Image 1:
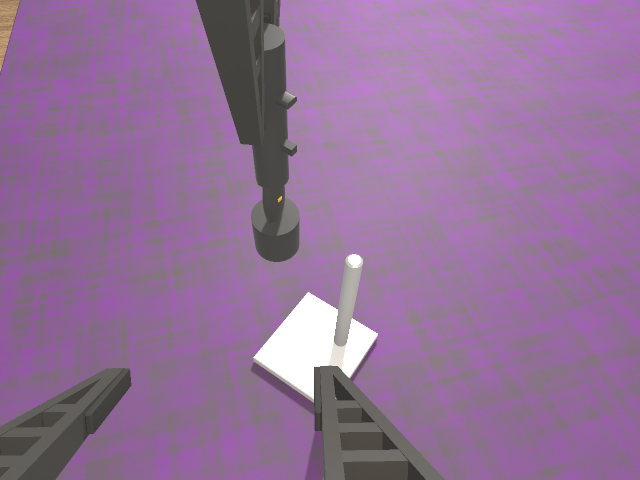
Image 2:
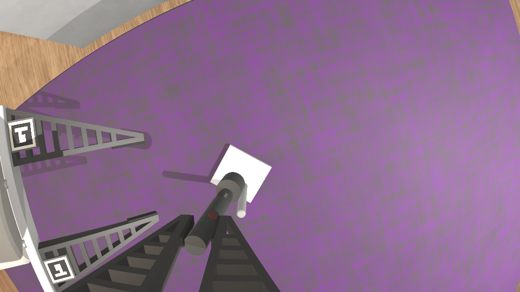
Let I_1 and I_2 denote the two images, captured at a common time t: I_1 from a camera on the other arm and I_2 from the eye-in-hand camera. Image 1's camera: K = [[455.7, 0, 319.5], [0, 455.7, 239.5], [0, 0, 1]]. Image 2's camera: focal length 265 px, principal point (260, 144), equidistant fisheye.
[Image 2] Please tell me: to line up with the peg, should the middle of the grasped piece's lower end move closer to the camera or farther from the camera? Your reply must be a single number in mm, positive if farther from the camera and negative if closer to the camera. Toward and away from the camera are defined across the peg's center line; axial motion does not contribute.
26.7

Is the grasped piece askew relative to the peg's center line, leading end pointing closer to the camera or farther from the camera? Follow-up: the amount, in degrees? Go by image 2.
1° closer

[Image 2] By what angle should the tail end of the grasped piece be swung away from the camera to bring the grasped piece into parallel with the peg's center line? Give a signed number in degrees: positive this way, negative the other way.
-1

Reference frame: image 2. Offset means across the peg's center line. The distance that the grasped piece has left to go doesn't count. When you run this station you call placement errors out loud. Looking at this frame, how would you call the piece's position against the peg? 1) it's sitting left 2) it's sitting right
1

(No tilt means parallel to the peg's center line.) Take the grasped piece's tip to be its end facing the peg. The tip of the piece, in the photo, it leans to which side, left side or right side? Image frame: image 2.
right

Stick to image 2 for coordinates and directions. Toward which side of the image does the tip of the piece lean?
Right
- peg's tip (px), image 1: (354, 259)
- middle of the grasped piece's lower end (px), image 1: (277, 243)
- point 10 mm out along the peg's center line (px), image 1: (357, 242)
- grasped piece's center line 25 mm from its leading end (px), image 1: (274, 198)
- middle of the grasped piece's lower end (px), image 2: (233, 183)
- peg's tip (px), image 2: (241, 214)
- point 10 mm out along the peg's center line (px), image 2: (240, 220)
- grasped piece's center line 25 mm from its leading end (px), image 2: (224, 196)
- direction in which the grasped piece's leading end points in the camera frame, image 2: [0.10, -0.18, 0.98]
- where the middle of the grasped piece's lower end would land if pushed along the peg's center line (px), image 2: (234, 178)
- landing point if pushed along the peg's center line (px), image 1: (278, 261)
